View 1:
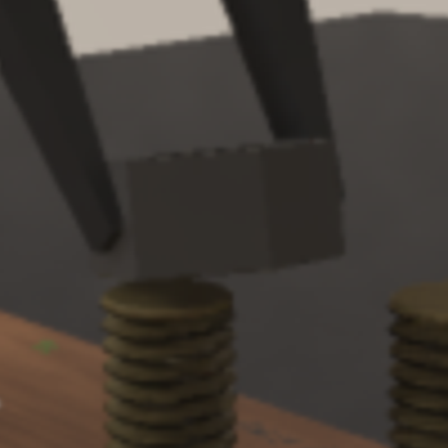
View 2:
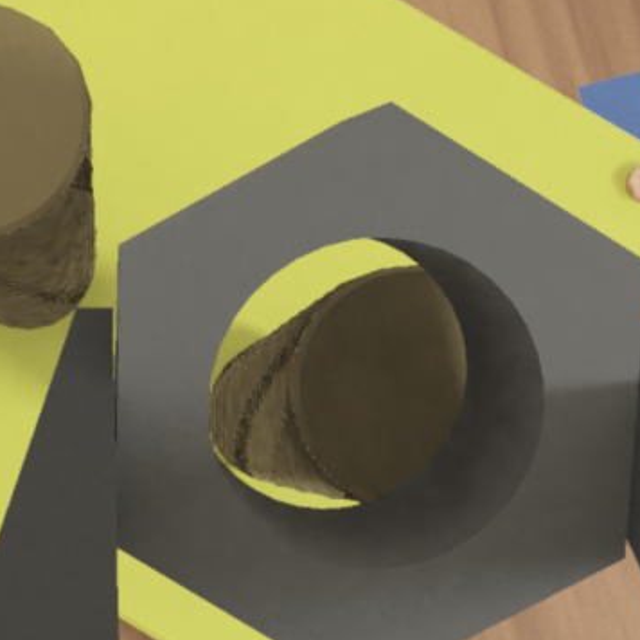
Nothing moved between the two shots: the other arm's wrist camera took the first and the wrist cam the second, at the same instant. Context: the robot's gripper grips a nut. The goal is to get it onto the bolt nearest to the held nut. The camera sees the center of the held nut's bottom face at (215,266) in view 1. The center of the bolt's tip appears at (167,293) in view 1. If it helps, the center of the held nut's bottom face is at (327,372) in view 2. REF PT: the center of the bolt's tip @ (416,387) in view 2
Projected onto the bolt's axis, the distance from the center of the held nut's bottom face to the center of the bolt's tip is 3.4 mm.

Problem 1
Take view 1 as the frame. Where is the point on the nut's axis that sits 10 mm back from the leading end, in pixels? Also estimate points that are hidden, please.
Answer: (209,198)
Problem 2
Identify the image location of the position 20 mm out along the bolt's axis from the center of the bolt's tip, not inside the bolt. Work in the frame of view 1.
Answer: (163,160)
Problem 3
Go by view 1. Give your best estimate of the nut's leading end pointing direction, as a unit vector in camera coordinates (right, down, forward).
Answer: [0.11, 0.99, 0.04]
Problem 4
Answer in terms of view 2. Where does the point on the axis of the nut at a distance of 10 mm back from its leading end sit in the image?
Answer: (353,391)
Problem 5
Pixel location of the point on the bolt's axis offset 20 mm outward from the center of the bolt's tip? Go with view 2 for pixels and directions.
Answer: (496,372)
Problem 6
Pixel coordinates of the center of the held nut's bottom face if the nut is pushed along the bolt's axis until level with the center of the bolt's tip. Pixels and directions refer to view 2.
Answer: (320,375)
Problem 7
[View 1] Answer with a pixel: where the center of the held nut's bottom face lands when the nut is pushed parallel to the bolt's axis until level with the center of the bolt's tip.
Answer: (216,288)
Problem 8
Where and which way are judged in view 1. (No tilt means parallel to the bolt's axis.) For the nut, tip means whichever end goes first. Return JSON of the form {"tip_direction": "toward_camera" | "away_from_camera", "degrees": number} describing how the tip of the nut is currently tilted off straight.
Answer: {"tip_direction": "toward_camera", "degrees": 9.4}
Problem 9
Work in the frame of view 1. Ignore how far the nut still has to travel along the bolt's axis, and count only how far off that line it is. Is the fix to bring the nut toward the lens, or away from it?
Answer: Toward the lens, 2.3 mm.
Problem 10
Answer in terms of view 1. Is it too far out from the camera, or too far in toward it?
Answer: Too far out from the camera, 2.3 mm.
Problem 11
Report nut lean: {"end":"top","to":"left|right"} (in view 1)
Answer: {"end":"top","to":"left"}
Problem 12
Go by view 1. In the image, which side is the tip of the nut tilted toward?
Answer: Right
